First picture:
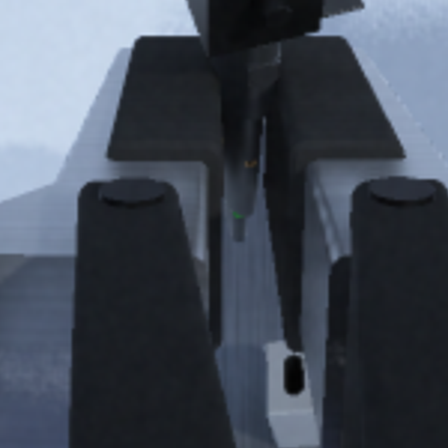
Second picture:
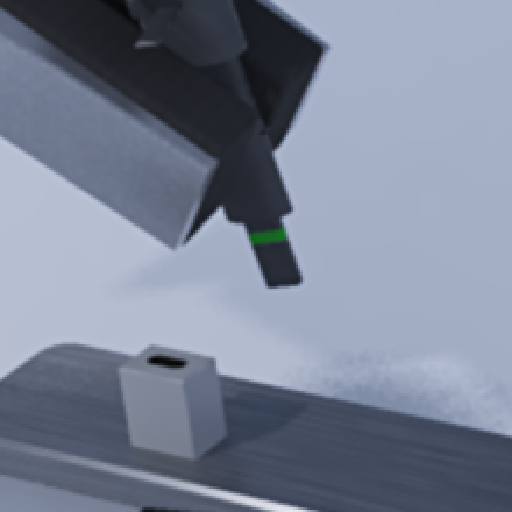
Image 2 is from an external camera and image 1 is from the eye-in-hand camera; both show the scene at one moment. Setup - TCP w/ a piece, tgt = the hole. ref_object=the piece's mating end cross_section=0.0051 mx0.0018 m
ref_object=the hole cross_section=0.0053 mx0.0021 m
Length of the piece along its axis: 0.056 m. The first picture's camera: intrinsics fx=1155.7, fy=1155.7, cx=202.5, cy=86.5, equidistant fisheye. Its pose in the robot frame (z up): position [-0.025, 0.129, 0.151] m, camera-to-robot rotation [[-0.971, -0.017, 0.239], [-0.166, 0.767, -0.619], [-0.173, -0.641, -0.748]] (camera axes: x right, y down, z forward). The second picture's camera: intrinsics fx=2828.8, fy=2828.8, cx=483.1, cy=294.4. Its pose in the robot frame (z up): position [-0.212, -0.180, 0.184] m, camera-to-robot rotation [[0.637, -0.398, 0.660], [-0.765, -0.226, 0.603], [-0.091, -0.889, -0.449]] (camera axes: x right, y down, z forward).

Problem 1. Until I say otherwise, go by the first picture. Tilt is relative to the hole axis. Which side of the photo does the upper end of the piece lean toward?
The right.
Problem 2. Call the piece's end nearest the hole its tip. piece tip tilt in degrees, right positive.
-9
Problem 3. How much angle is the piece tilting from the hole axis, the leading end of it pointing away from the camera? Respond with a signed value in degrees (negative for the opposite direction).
8
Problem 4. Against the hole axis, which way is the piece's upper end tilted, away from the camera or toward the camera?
Toward
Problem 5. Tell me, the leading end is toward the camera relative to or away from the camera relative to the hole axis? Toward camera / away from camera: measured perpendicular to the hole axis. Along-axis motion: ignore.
Away
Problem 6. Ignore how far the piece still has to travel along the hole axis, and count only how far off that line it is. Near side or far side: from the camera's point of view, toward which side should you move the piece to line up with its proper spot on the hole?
Near side
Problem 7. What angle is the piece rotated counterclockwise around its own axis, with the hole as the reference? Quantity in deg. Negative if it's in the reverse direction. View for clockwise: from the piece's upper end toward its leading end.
17
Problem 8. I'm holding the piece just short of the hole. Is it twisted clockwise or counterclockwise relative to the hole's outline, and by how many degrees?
Counterclockwise, 17 degrees.
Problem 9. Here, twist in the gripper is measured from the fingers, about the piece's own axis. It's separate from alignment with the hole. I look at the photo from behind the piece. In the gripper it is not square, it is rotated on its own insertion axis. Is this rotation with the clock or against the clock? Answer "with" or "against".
against
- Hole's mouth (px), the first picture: (293,374)
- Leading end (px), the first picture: (234,226)
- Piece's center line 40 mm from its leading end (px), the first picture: (243,34)
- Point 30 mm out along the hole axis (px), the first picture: (263,251)
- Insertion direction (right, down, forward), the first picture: [0.17, 0.64, 0.75]
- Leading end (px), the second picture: (285,283)
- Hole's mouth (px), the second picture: (166,361)
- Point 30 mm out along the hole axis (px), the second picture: (132,147)
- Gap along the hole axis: 11 mm
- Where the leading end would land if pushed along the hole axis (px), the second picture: (295,363)
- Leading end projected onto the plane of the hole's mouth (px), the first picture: (247,271)
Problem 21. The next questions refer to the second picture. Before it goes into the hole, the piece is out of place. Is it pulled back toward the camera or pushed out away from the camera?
Pulled back
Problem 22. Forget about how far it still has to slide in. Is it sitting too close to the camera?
Yes
